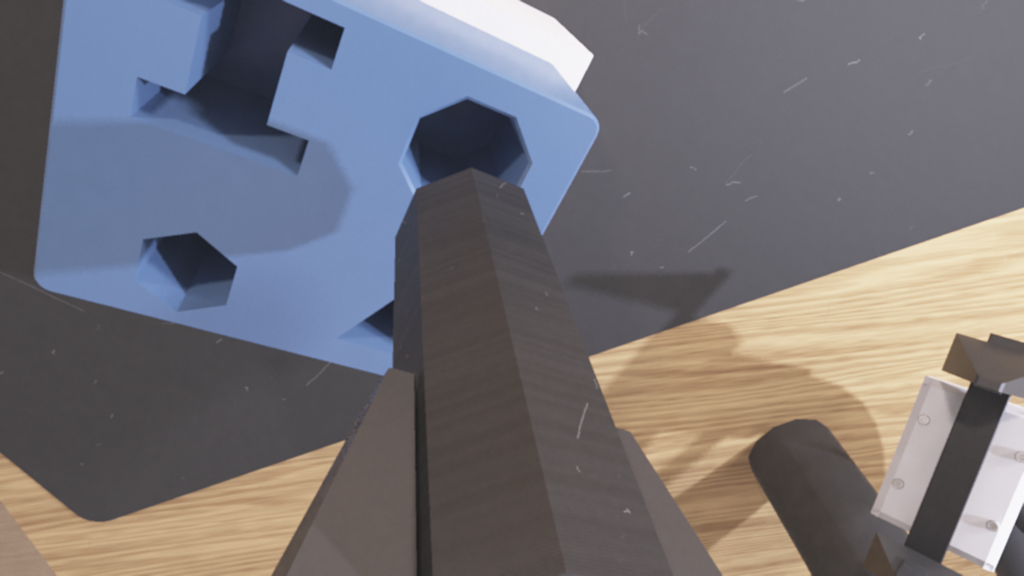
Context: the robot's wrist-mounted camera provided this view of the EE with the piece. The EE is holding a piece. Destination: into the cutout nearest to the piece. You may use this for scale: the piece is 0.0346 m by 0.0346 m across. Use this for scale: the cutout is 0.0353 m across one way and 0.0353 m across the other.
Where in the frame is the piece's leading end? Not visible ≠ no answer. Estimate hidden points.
[468, 233]

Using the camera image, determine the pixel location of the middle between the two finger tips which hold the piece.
[505, 410]

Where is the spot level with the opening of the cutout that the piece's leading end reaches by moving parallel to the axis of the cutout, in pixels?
[458, 180]

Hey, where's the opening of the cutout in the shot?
[466, 163]

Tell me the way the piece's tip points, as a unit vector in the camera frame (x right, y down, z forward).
[-0.14, -0.55, 0.83]

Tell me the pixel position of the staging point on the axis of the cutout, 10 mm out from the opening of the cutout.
[469, 176]

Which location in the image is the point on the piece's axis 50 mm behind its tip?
[491, 357]

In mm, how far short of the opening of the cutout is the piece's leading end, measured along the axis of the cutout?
34.6 mm

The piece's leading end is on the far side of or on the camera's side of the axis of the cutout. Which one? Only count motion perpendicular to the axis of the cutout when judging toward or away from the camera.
Far side

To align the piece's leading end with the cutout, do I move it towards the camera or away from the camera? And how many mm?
Towards, 4.7 mm
